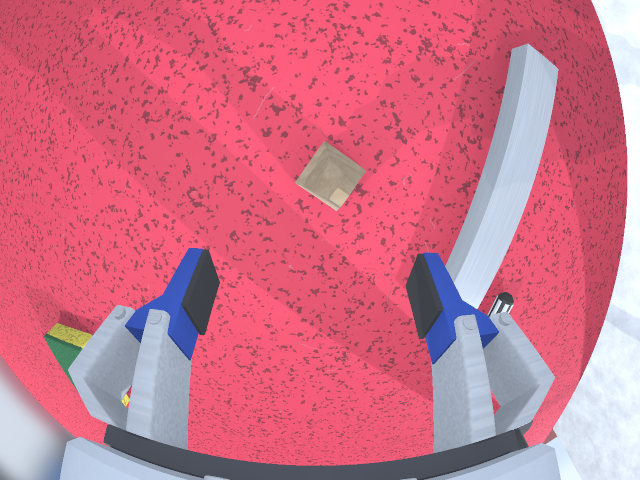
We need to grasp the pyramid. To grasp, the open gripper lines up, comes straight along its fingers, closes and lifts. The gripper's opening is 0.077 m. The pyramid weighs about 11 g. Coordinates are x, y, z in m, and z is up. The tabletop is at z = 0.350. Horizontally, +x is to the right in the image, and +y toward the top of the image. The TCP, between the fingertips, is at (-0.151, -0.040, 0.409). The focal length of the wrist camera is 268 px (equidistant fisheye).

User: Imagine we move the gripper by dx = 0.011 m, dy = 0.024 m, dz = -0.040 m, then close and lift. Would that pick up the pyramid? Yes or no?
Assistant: Yes
